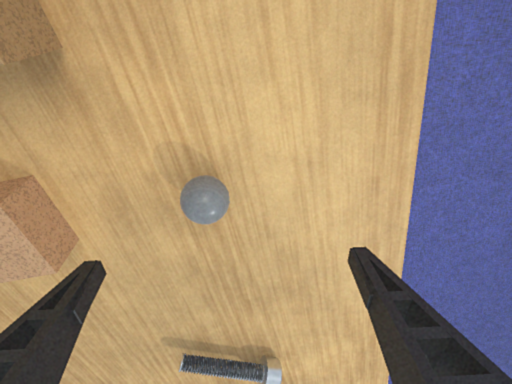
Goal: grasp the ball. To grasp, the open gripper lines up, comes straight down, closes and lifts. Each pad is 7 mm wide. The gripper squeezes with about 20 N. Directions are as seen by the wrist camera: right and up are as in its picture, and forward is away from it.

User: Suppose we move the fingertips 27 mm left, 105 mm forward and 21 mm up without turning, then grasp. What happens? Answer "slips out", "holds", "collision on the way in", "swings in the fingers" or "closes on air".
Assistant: holds
